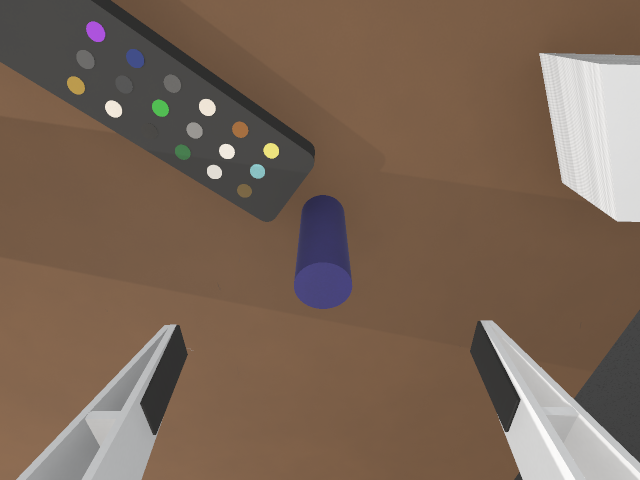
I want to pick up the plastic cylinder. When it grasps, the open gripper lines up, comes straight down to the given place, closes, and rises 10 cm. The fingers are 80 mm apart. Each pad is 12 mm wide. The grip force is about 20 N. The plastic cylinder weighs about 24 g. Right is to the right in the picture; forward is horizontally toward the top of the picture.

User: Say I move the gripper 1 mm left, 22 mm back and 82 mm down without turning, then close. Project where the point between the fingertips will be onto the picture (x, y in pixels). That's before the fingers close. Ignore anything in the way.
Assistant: (322, 248)

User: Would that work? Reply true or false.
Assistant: true
